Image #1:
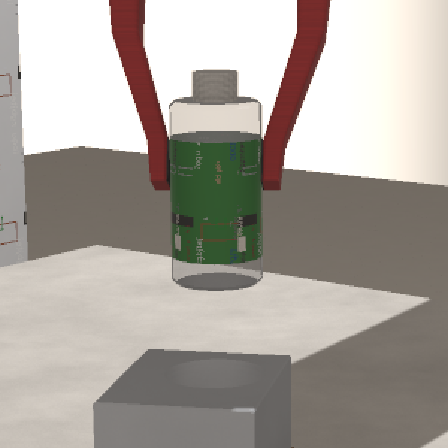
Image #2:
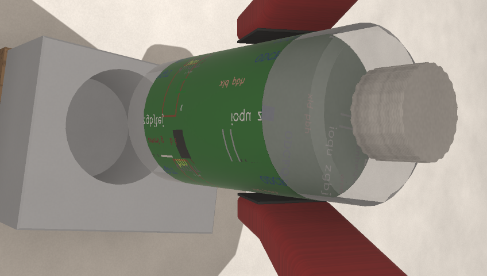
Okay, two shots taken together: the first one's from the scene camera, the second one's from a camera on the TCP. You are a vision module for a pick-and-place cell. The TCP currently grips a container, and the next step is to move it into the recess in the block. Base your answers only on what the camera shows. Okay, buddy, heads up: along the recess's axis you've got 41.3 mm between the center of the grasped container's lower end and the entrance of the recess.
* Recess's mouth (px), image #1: (215, 373)
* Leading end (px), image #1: (217, 281)
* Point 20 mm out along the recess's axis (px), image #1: (214, 329)
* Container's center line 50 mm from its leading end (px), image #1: (216, 167)
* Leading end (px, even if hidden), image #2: (179, 121)
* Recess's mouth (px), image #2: (122, 126)
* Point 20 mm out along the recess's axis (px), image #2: (147, 126)
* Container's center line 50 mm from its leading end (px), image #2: (285, 117)
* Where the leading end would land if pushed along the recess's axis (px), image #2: (122, 123)
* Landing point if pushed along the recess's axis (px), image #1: (218, 373)
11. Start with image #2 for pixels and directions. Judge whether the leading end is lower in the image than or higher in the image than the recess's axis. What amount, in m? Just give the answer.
Higher, 0.0014 m
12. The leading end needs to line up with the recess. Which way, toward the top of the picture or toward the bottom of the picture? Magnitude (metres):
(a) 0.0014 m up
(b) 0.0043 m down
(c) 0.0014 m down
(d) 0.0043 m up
c
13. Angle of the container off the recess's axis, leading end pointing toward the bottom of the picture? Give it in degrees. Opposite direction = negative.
0
